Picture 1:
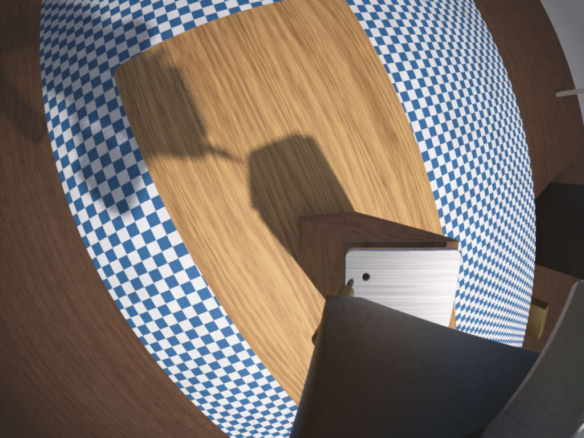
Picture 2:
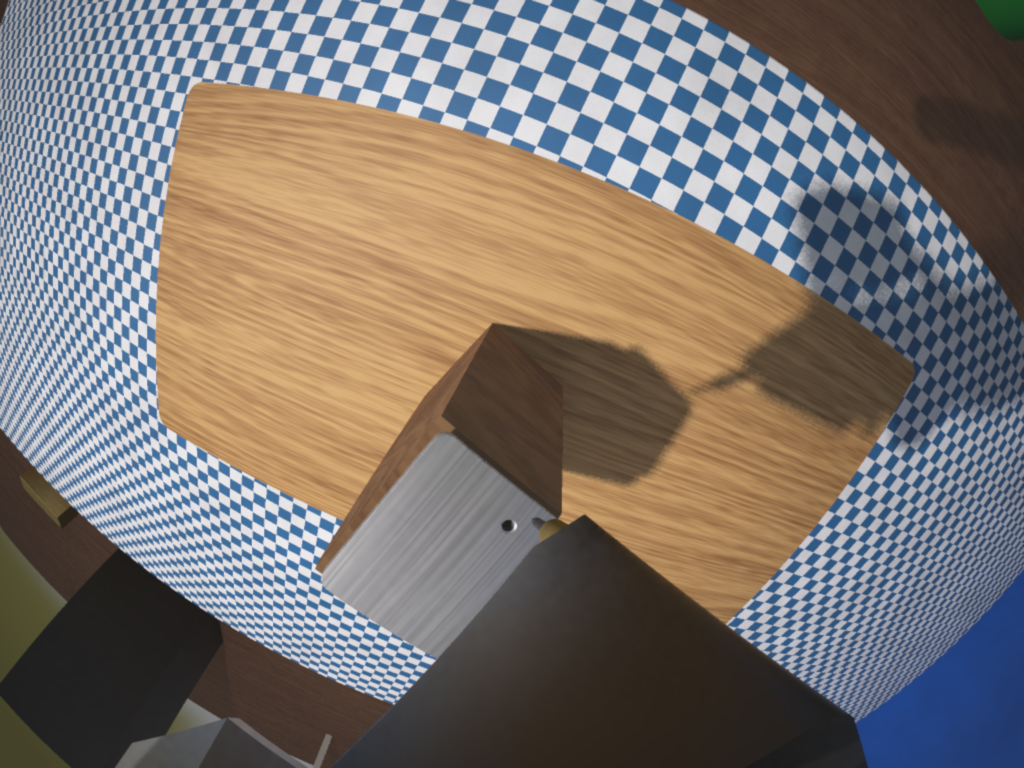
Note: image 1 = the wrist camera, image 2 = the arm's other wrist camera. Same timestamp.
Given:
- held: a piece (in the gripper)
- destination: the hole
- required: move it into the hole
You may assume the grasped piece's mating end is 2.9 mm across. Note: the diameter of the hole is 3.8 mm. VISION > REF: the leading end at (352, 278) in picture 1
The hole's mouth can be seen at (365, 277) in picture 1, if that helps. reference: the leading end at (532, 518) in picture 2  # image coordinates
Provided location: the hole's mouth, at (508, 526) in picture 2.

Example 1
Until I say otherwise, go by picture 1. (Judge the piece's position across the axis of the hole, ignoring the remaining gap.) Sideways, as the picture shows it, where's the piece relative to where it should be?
Too far left
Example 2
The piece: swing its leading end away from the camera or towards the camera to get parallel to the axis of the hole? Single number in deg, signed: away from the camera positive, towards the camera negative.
+1
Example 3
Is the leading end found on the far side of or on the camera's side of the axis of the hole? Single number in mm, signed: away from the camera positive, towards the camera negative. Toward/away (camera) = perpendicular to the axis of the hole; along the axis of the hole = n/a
-1.2
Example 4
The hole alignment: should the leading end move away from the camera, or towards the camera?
Away
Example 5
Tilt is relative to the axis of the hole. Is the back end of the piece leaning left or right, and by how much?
Left, 6°
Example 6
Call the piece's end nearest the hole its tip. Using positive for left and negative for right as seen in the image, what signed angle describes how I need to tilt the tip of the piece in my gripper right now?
6°
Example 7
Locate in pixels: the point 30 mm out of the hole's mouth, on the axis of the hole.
(364, 305)
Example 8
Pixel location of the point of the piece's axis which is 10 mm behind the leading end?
(348, 286)
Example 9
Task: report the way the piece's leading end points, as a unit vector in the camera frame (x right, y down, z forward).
[0.39, -0.18, 0.91]
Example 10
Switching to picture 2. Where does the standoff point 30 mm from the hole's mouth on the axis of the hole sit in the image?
(537, 568)
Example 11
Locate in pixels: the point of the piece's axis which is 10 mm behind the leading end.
(544, 527)
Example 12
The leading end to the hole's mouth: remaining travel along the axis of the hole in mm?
5.8 mm
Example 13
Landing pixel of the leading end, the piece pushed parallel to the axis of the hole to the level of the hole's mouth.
(526, 512)
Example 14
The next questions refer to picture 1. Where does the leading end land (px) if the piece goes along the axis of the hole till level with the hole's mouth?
(353, 274)
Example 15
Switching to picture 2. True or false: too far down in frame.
False
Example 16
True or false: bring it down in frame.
True
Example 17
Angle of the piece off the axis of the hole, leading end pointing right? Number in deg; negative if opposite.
-3
